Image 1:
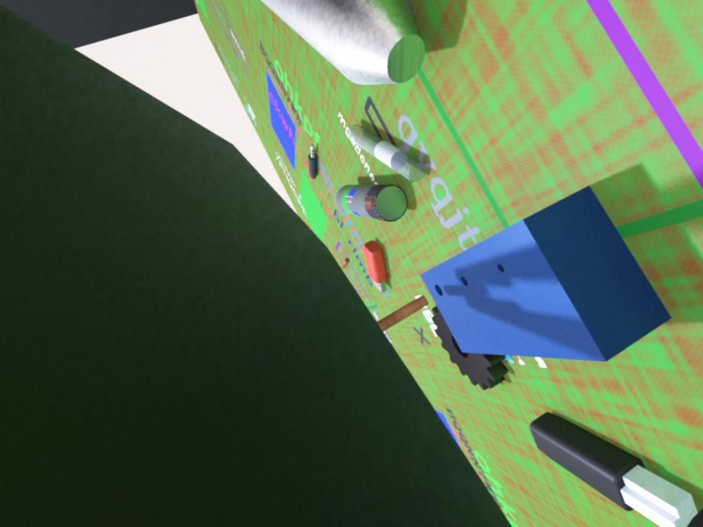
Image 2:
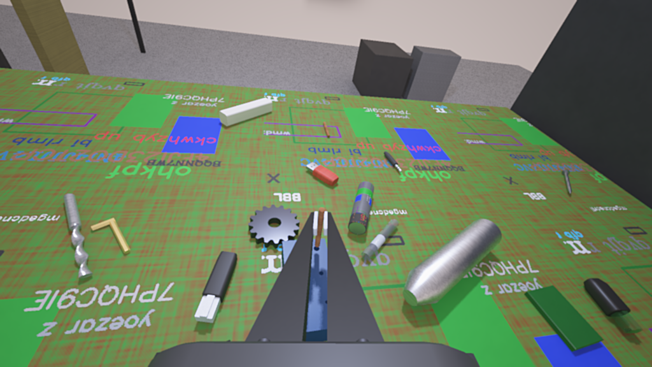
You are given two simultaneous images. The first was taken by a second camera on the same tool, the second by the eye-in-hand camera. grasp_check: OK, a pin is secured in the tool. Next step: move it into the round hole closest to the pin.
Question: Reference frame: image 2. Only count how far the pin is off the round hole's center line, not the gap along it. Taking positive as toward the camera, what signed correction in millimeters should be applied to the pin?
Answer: -2.3 mm
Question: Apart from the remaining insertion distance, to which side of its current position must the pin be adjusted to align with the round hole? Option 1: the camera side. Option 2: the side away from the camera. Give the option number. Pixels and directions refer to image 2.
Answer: 2
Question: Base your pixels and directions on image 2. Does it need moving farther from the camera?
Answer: Yes.
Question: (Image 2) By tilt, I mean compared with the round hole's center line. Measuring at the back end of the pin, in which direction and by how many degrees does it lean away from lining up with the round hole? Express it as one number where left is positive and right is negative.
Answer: +2°
